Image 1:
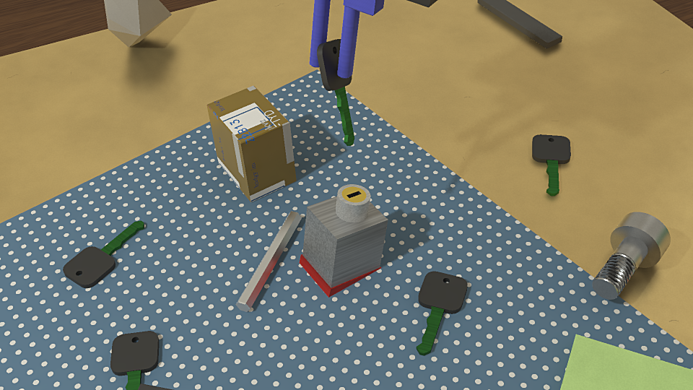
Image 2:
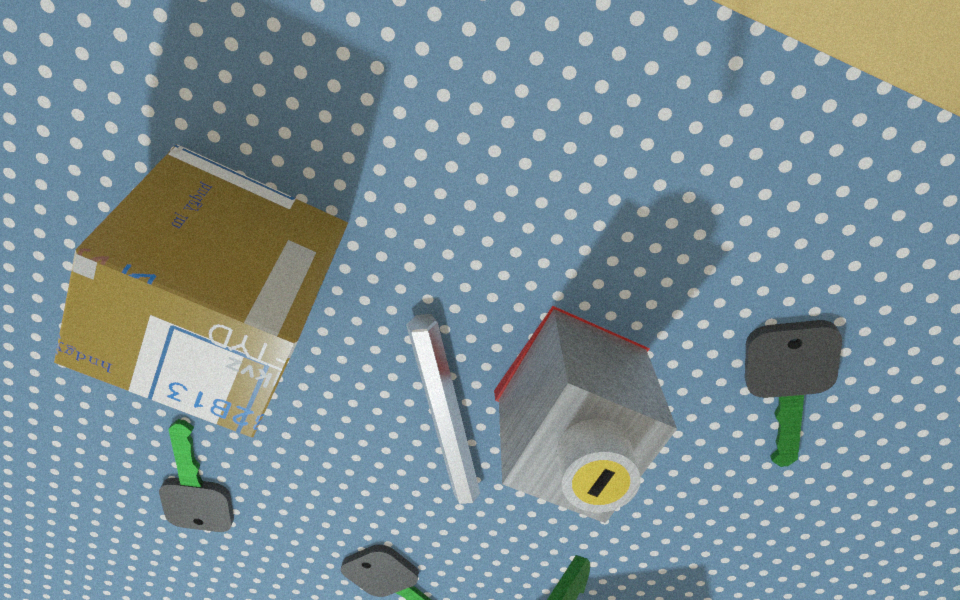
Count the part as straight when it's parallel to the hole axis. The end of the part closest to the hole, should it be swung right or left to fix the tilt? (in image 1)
It should be swung left.
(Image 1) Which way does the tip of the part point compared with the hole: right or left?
Right
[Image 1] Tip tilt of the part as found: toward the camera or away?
As found, the tip is tilted 24° toward the camera.
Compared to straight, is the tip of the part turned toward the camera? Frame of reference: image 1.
Yes
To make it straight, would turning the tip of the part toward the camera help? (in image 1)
No
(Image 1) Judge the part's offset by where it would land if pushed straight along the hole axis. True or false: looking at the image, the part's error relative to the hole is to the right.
False
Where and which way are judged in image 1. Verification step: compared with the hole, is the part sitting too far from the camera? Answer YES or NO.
YES
